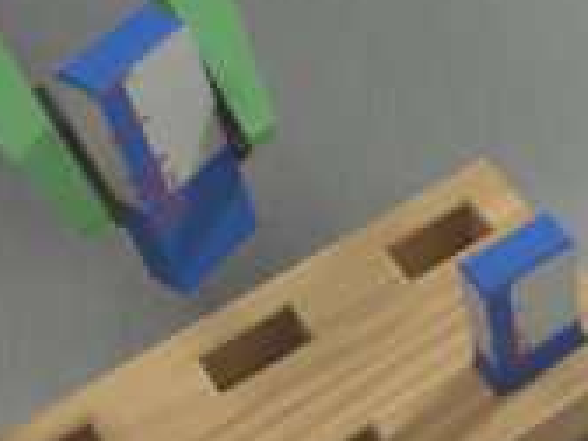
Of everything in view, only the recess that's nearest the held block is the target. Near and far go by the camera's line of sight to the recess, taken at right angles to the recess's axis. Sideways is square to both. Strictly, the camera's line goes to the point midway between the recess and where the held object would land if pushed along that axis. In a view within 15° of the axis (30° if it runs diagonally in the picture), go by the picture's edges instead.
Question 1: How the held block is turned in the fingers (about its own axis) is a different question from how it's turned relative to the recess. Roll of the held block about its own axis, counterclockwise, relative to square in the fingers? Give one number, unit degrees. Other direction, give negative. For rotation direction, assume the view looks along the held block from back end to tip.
22.9
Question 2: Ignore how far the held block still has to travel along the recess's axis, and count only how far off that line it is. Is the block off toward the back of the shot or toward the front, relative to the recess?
Toward the back
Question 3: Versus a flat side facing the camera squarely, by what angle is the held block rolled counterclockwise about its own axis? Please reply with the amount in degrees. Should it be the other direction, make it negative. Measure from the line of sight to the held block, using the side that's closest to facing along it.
31.4
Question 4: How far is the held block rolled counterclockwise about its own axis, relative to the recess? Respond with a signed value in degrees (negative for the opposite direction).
22.8
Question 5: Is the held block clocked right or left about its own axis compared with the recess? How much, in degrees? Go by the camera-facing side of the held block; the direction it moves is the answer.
Right, 22.8 degrees
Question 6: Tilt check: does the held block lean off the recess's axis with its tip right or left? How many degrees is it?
Left, 3.3 degrees
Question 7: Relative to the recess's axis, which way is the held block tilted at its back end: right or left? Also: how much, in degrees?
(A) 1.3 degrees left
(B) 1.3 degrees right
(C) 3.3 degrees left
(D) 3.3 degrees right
D
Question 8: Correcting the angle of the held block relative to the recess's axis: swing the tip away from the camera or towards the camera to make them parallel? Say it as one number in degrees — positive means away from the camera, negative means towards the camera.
4.5
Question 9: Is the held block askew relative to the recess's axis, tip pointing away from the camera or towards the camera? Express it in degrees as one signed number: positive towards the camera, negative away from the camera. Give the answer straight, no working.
4.5
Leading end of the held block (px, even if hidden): (207, 253)
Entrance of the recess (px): (253, 347)
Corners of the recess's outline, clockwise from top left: (196, 356), (285, 304), (309, 338), (218, 392)
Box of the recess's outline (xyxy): [196, 304, 309, 392]
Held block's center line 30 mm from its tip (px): (144, 103)
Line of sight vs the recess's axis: 34.4 degrees
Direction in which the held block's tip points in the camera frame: [0.05, 0.61, 0.79]
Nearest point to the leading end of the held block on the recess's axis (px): (211, 268)
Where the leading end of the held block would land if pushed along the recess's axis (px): (249, 333)
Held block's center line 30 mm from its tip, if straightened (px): (137, 119)
